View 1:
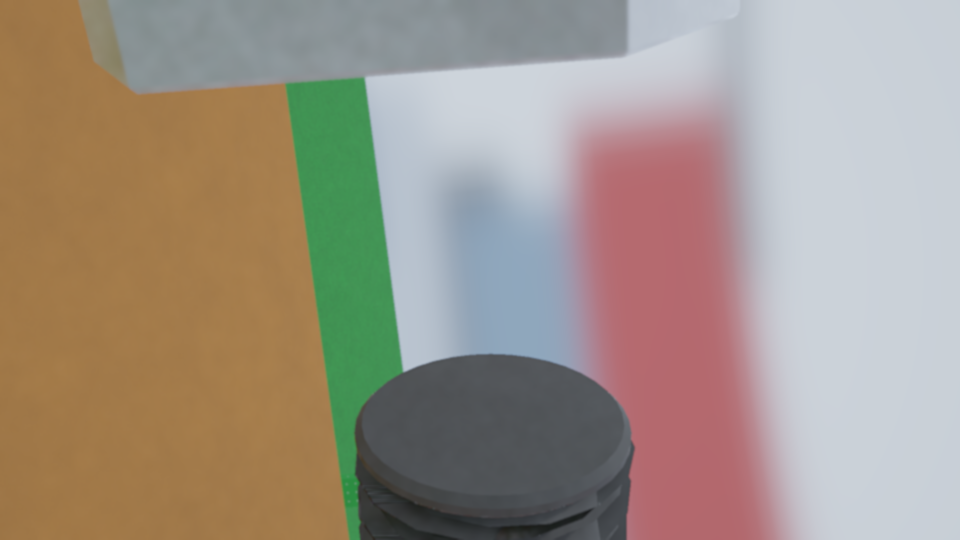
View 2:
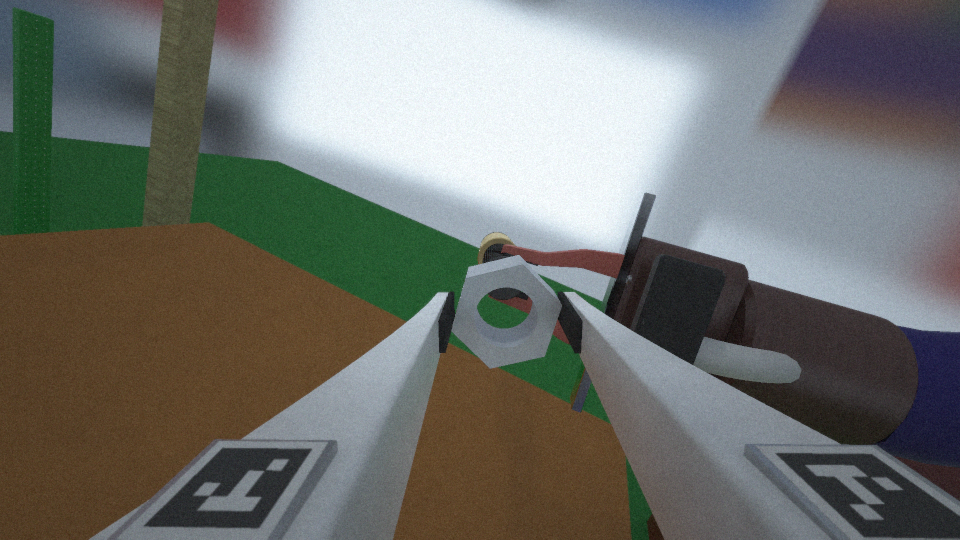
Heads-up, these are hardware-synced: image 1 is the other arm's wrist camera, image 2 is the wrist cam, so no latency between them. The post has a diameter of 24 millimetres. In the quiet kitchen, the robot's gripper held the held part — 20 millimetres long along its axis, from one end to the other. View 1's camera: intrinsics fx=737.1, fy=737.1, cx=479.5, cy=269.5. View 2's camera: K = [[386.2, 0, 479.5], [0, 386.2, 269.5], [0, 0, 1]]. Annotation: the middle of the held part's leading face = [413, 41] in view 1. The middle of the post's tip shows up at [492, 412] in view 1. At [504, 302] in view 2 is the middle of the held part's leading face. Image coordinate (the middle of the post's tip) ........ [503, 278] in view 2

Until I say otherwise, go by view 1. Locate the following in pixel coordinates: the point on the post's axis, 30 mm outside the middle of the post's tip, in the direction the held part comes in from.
[495, 38]
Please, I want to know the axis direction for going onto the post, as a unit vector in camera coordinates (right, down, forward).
[0.00, 0.94, 0.35]
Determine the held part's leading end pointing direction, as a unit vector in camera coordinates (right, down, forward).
[0.07, 0.93, 0.37]
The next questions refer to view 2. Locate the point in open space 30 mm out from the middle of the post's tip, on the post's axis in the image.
[505, 289]
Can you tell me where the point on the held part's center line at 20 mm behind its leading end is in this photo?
[506, 317]
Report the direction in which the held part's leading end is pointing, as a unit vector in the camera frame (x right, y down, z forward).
[0.02, -0.22, 0.98]
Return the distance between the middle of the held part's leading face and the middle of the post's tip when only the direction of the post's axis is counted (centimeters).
3.0 cm
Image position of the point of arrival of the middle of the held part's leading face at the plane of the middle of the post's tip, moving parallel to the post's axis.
[501, 289]
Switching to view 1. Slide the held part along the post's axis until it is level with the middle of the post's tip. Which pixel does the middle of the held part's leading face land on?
[424, 418]
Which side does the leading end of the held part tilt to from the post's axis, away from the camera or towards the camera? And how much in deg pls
away, 1 degree
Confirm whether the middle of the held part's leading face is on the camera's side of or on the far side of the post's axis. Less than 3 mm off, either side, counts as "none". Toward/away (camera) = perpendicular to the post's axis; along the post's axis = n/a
none
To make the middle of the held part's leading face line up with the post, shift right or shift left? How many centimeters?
right, 0.6 cm
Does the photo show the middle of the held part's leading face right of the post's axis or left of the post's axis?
left
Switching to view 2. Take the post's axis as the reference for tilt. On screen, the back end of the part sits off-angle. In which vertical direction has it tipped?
Down
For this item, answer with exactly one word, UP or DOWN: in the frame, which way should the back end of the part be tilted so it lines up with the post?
UP
